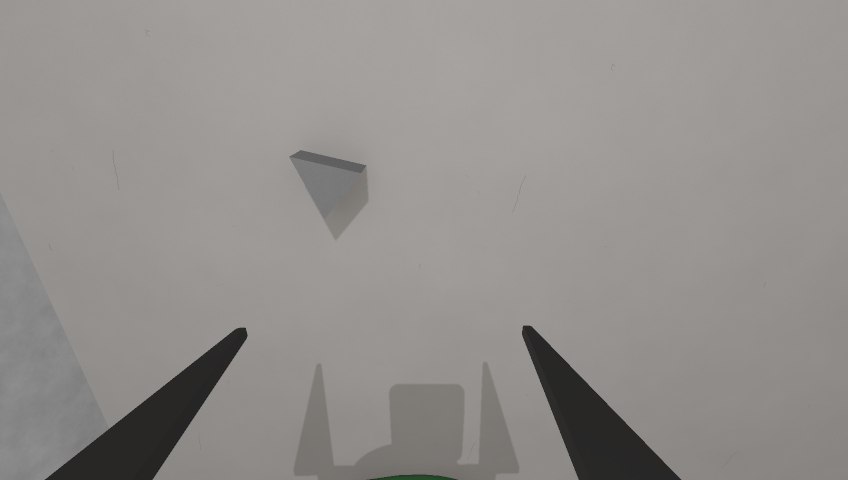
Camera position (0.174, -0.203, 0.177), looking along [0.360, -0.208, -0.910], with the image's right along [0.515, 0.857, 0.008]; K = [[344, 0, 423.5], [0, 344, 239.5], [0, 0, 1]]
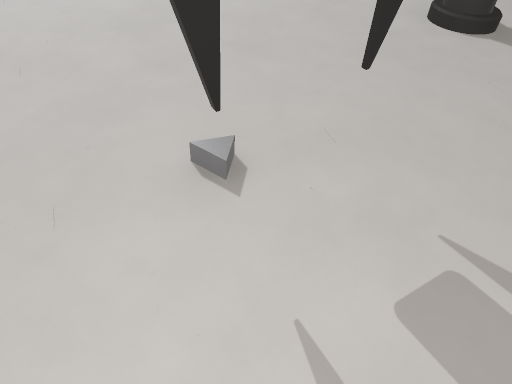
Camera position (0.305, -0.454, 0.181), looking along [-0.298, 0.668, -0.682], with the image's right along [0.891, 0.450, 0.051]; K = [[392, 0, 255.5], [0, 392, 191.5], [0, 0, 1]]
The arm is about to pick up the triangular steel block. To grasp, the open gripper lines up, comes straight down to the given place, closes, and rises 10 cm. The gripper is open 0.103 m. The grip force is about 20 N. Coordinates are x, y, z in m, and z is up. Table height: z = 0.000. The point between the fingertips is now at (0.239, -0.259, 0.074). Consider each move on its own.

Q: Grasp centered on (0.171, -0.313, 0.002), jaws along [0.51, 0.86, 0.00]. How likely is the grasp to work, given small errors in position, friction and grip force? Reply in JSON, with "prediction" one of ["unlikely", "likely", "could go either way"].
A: {"prediction": "unlikely"}

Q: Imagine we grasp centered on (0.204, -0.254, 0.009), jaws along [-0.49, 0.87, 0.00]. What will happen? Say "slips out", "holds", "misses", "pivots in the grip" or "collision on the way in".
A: misses

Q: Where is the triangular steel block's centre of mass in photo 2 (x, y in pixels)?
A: (217, 155)

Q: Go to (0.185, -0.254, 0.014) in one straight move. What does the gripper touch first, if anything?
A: Nothing
